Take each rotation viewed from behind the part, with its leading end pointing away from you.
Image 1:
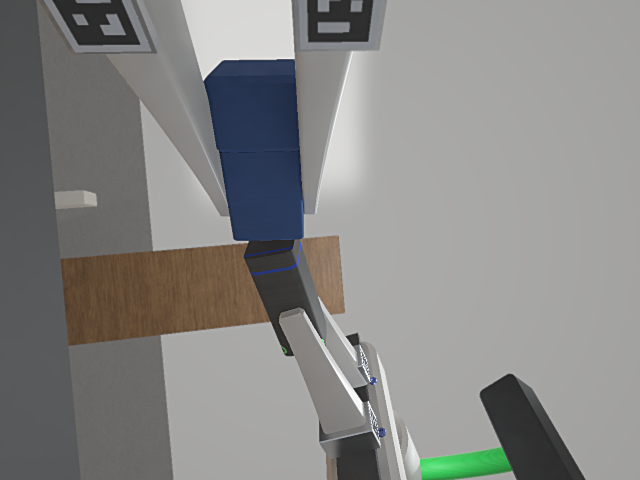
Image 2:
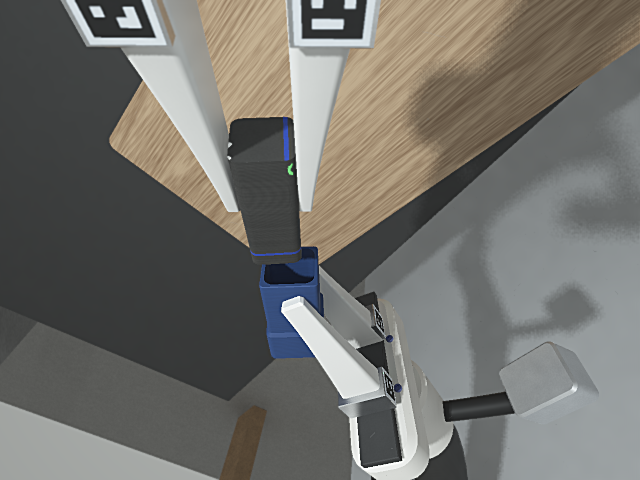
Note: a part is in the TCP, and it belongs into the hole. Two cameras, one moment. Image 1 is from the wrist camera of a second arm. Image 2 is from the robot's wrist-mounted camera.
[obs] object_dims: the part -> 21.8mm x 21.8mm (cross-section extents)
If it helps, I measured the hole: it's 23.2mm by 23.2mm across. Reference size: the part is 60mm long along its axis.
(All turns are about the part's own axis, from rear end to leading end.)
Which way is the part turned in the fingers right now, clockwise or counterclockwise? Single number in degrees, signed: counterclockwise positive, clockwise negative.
3
